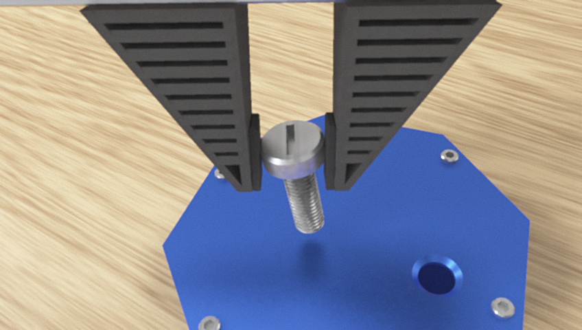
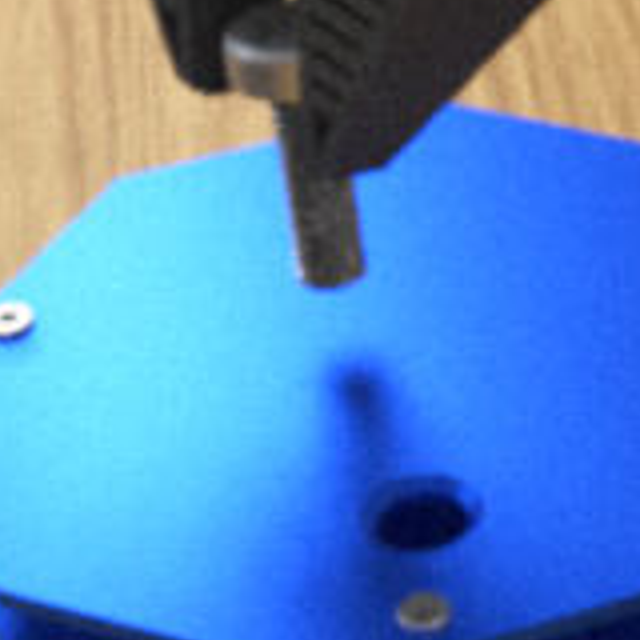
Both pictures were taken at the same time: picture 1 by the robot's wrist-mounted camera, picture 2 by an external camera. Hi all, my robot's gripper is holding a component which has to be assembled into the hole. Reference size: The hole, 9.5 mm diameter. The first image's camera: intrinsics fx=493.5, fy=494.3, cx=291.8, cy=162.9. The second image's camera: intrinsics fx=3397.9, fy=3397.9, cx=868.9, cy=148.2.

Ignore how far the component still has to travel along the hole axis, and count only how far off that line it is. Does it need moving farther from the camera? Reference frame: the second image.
No.
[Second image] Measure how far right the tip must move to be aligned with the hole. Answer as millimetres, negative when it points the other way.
6
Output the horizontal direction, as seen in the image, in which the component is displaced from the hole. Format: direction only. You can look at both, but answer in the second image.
left
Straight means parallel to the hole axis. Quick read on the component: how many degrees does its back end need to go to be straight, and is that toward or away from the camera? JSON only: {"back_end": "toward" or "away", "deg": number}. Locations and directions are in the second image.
{"back_end": "toward", "deg": 6}
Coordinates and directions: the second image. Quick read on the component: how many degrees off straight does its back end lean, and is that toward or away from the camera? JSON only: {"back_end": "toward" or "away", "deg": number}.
{"back_end": "away", "deg": 6}
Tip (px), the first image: x=310, y=222
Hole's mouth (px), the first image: x=437, y=275
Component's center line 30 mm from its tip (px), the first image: x=290, y=139
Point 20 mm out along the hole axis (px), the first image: x=449, y=229
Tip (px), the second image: x=332, y=275
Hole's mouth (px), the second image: x=421, y=512
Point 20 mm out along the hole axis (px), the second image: x=401, y=353
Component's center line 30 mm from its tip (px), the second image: x=295, y=24
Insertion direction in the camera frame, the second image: [0.02, 0.84, 0.55]
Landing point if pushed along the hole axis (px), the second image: x=339, y=325
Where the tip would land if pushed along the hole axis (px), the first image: x=311, y=237
